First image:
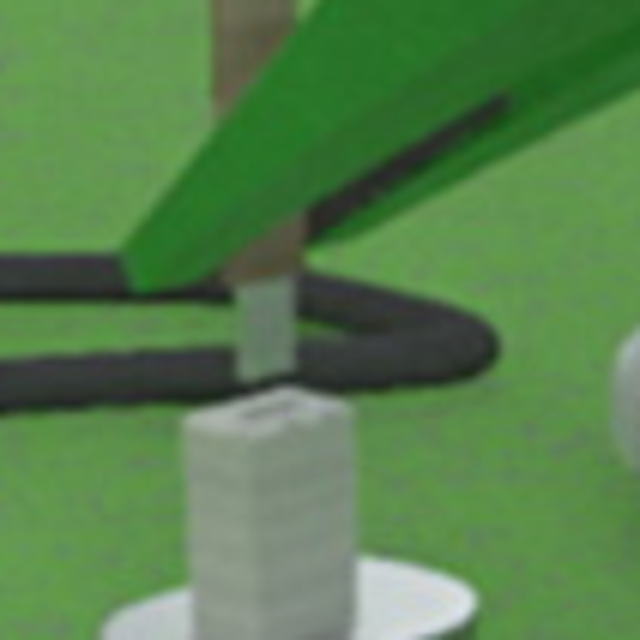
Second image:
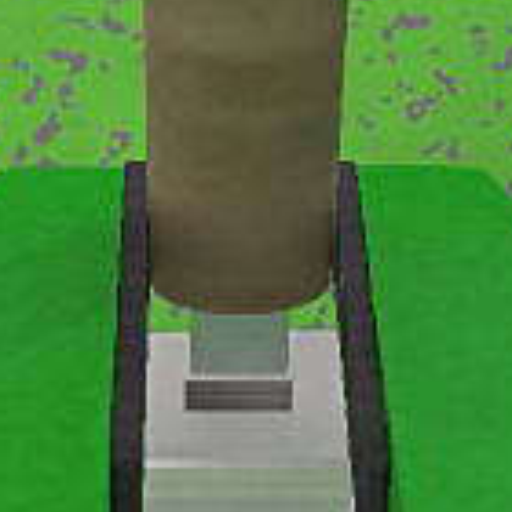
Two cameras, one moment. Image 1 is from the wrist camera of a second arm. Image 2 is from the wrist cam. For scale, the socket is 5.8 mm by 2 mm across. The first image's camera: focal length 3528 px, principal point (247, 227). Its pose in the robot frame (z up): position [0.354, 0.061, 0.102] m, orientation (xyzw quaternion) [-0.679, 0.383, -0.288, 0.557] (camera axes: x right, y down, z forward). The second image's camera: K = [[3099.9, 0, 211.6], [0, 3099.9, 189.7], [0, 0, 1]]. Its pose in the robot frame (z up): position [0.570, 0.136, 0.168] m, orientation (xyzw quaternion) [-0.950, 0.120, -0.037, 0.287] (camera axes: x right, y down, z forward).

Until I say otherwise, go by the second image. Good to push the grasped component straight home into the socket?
Yes. It's lined up and straight, so push it straight in.
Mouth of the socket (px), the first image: (268, 410)
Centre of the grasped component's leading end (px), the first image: (267, 373)
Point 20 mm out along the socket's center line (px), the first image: (260, 177)
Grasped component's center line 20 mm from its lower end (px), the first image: (258, 139)
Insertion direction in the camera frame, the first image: [0.04, 0.98, 0.21]
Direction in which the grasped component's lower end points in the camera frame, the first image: [0.04, 0.98, 0.21]
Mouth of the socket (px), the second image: (238, 395)
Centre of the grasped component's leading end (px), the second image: (239, 365)
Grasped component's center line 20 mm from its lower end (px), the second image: (243, 150)
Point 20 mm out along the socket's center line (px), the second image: (242, 188)
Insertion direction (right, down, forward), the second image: [0.00, 0.55, 0.83]
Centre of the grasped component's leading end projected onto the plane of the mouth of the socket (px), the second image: (238, 395)
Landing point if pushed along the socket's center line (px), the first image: (268, 410)
